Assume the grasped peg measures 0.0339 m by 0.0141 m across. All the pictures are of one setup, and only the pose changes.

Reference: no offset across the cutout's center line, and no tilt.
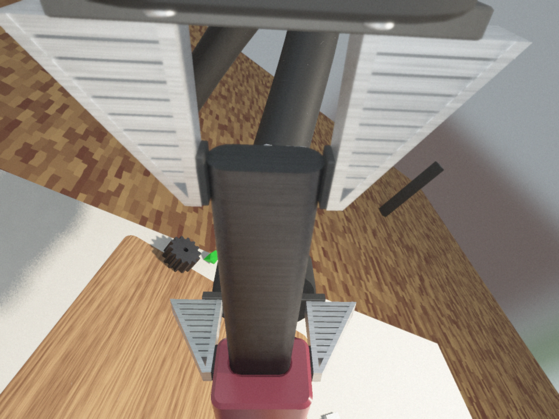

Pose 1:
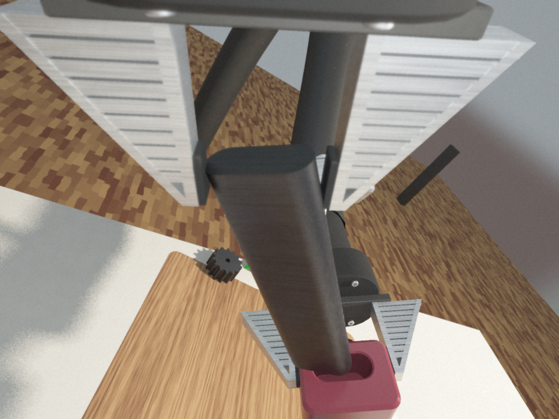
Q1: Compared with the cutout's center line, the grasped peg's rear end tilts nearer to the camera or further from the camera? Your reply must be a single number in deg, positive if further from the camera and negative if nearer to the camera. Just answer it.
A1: -2.5

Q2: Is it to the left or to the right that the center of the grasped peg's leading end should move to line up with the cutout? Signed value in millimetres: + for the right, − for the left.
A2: 12.5

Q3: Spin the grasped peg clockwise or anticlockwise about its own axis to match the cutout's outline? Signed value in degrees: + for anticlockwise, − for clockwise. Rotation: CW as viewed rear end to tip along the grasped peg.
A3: 18.2

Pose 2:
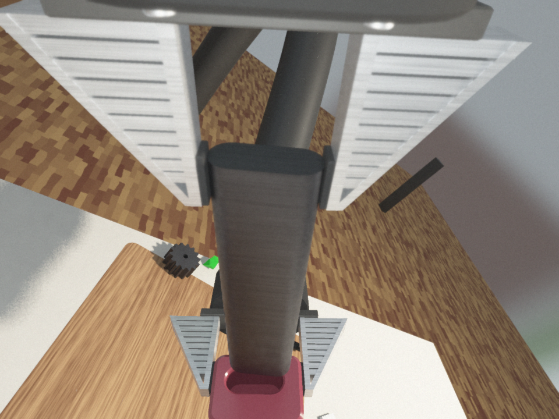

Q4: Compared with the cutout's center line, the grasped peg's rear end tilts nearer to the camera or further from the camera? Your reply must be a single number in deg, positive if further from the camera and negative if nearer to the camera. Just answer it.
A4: 1.0

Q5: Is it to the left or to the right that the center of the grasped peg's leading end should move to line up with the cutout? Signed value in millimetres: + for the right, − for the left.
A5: -2.9

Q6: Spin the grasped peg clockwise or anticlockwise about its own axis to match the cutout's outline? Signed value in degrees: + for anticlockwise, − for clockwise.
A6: 5.5

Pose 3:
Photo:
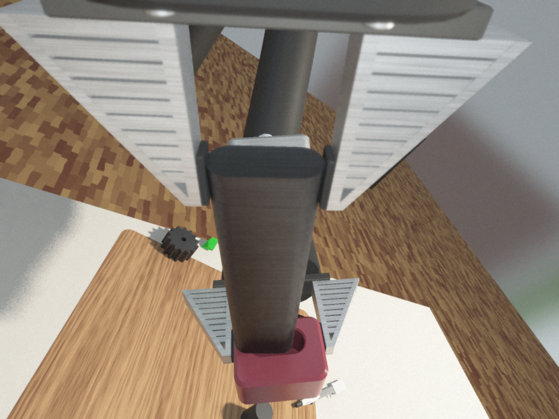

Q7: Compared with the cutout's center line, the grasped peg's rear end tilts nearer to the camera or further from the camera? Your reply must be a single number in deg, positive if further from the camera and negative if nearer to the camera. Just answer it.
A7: -2.2

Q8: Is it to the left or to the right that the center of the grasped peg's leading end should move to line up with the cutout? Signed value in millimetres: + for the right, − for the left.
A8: 7.3

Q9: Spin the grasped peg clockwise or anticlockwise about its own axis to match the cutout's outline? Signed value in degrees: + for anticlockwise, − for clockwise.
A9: 4.8

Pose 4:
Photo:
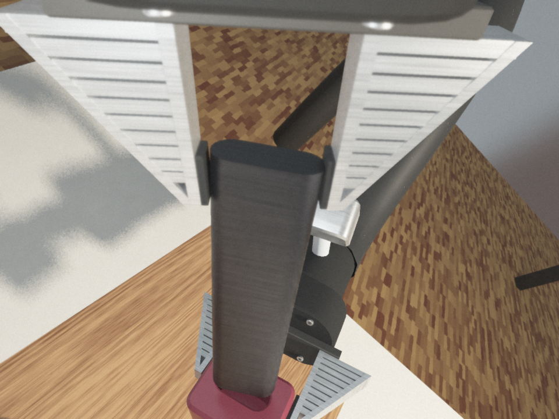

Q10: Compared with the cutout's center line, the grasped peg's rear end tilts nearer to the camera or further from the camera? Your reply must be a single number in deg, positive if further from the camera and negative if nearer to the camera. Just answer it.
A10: 4.2

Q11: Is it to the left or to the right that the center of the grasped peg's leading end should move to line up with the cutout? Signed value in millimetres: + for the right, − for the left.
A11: -1.0

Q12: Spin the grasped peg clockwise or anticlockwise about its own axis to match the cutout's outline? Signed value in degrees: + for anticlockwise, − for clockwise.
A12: -17.1
